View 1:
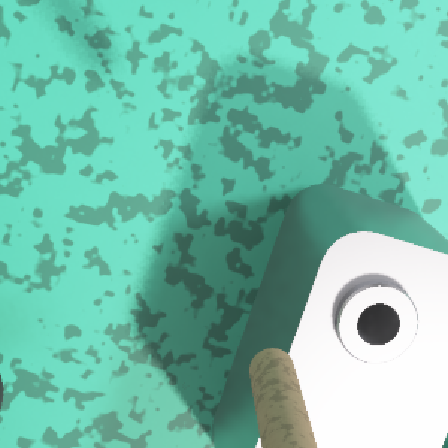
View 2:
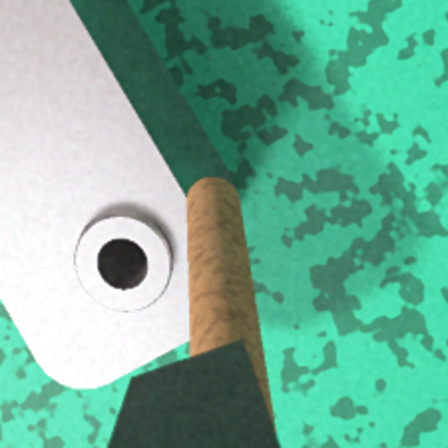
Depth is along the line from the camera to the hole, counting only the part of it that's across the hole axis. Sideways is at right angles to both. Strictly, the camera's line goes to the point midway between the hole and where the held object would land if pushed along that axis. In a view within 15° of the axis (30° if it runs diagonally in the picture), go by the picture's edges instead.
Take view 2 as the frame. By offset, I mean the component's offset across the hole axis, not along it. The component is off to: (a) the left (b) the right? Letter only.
b
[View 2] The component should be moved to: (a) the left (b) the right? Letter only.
a
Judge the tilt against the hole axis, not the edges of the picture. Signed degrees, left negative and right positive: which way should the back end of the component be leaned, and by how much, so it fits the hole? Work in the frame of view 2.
-4.5°
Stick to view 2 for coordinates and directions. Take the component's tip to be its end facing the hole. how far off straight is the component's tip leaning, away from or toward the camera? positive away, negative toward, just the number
+2.5°
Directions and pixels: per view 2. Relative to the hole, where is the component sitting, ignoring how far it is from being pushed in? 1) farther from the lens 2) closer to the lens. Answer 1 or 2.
2
